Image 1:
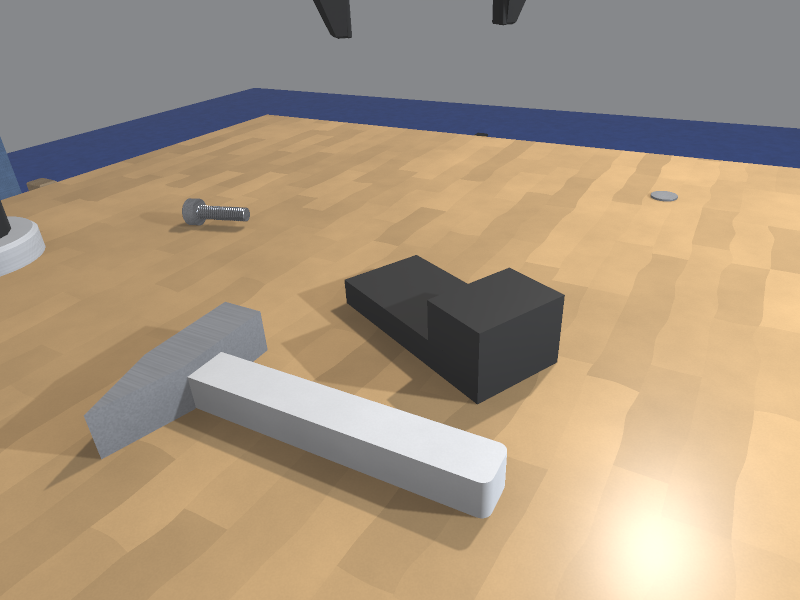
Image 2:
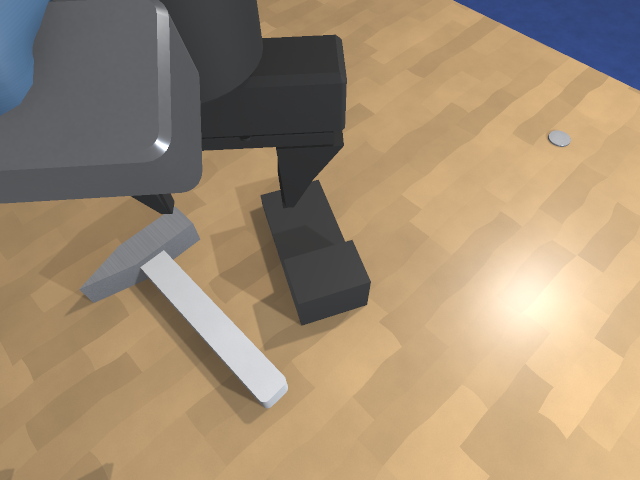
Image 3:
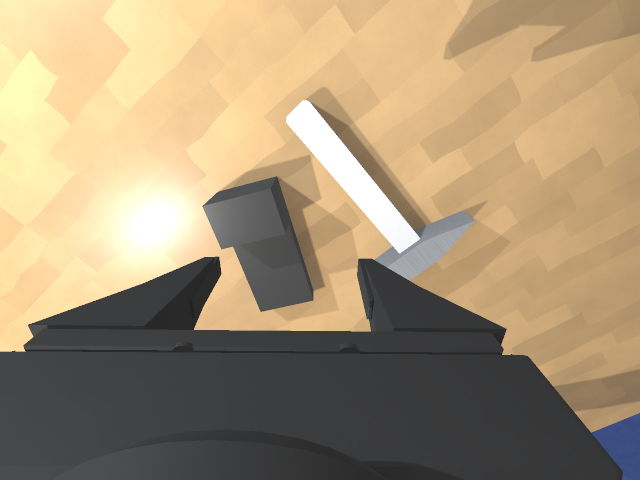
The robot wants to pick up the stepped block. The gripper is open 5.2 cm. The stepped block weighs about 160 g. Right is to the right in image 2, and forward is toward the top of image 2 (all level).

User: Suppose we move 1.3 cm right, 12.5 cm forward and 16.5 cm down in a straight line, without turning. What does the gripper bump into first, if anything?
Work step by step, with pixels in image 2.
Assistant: Path of the gripper's tip: [228, 205] to [290, 204]
Height above the table: 17.0 cm to 0.5 cm
After 19.4 cm, a finger hits the stepped block at [318, 205].
Answer: The stepped block
